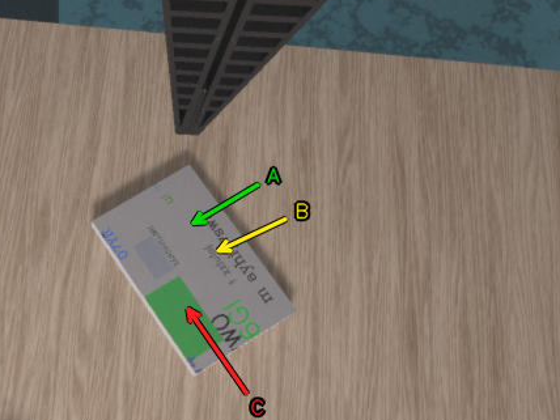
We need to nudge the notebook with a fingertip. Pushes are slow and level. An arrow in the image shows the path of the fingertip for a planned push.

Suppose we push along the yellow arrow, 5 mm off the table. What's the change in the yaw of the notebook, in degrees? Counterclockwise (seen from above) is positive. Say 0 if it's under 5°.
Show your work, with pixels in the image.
The push goes from (285, 219) to (218, 250).
In the image, it goes mostly left.
The center of mass is at (191, 267).
The push's line passes through the center of mass.
Pushing left, through the center of mass, slides it with almost no turn.
Answer: 0
